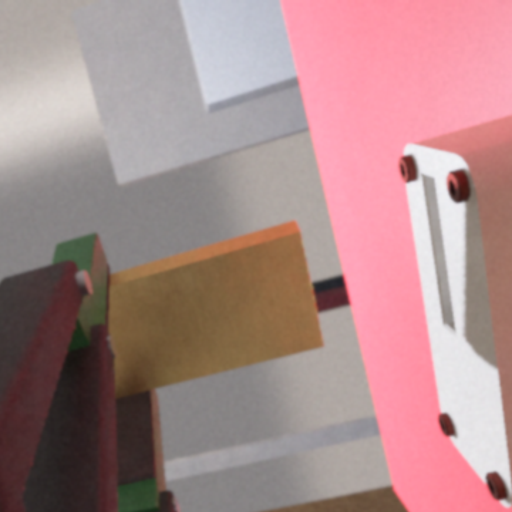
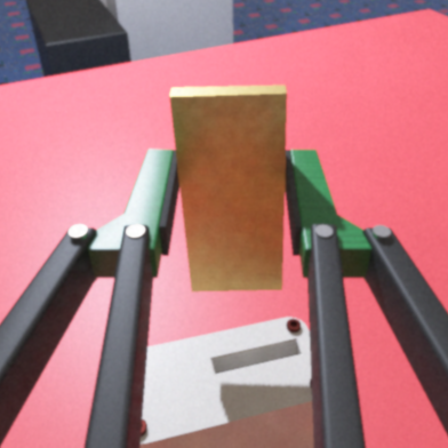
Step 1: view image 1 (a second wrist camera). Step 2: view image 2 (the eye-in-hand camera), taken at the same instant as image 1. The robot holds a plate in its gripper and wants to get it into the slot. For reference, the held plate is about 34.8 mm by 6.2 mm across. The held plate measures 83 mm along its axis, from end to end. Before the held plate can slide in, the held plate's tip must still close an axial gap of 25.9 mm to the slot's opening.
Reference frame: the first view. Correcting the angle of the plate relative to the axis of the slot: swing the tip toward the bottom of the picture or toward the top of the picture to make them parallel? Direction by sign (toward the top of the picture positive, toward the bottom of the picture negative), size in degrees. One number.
-1
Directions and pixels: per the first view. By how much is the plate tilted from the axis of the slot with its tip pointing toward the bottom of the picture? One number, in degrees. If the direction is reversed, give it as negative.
-1
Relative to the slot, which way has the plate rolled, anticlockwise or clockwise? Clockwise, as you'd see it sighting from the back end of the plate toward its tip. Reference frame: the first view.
Clockwise
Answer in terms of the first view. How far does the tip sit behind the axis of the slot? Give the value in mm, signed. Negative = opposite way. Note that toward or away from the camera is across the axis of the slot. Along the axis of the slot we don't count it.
15.4
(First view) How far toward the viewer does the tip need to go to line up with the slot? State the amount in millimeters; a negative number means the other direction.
15.4
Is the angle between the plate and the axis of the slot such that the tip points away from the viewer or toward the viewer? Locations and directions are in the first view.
Toward
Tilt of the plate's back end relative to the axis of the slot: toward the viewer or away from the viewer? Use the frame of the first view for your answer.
Away
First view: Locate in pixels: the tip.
[310, 286]
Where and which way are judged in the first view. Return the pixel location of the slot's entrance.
[439, 256]
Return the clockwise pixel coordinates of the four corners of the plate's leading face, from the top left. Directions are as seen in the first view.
[295, 219], [300, 231], [324, 346], [319, 333]
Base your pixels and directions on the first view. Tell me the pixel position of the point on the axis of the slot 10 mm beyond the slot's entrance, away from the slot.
[392, 268]
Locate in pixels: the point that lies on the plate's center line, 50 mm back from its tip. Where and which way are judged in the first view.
[121, 337]
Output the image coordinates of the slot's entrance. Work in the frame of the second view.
[257, 355]
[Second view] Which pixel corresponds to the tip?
[237, 285]
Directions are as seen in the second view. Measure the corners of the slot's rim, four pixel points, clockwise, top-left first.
[211, 358], [296, 339], [302, 353], [215, 373]
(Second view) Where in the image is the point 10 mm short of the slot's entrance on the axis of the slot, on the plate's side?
[257, 340]
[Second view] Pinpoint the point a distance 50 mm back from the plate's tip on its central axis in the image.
[232, 179]
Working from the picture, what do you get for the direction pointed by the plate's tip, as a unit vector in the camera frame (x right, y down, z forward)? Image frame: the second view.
[0.03, 0.83, 0.55]
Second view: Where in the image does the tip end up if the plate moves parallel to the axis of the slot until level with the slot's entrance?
[237, 328]
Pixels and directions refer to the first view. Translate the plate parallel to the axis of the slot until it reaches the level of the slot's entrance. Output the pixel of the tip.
[417, 258]
